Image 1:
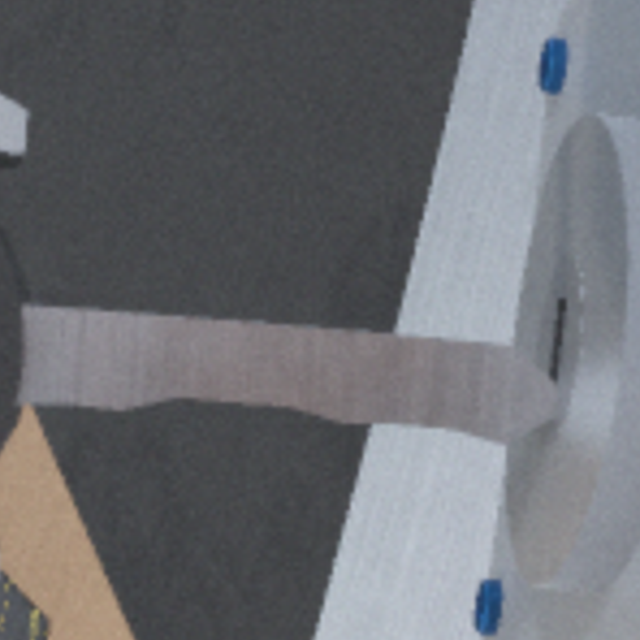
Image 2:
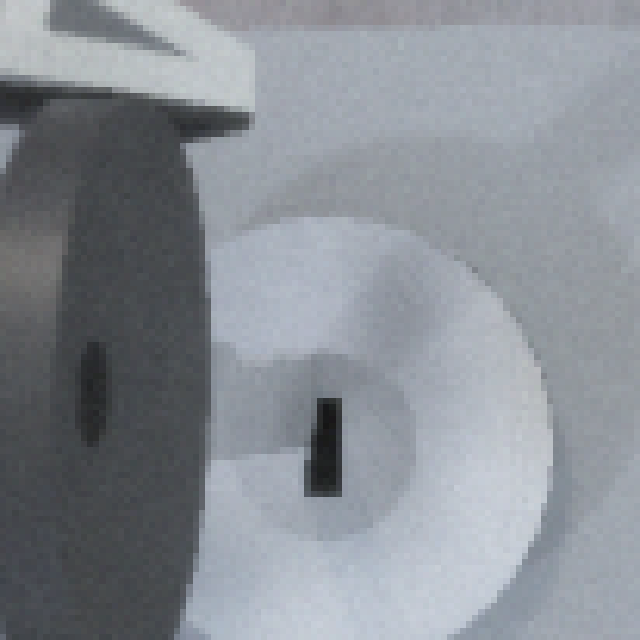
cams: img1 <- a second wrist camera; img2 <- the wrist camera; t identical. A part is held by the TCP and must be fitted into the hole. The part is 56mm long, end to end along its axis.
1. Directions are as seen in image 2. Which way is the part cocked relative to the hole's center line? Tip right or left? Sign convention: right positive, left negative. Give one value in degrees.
-0.8
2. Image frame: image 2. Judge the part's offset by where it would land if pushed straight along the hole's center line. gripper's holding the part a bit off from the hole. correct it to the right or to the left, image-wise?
to the right
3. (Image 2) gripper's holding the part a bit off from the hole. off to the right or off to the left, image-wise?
to the left
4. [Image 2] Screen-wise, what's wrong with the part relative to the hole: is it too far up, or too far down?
It's too far up on the screen.
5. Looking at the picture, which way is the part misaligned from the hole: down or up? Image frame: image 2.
Up
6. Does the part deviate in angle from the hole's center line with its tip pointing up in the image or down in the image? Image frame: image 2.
down
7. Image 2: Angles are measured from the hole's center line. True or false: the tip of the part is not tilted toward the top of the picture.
True
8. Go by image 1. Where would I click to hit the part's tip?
[553, 399]
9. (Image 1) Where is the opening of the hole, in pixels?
[557, 349]
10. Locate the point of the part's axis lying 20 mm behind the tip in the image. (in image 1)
[228, 371]
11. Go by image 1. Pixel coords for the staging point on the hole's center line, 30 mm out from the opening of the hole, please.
[78, 293]
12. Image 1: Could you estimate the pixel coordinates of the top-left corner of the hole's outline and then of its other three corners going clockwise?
[559, 298], [567, 297], [554, 402], [546, 399]
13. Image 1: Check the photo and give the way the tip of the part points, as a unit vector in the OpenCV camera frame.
[0.99, 0.08, -0.06]
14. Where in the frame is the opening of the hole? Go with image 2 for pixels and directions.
[323, 446]
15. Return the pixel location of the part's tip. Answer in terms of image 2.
[301, 398]
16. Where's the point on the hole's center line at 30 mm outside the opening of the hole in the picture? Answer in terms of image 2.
[212, 480]
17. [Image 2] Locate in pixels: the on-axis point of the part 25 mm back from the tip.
[214, 396]
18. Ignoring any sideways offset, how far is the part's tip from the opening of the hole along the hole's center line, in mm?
0.2 mm
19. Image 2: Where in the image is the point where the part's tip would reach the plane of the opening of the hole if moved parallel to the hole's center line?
[302, 398]
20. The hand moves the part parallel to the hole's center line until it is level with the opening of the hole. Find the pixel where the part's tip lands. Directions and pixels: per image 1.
[556, 399]
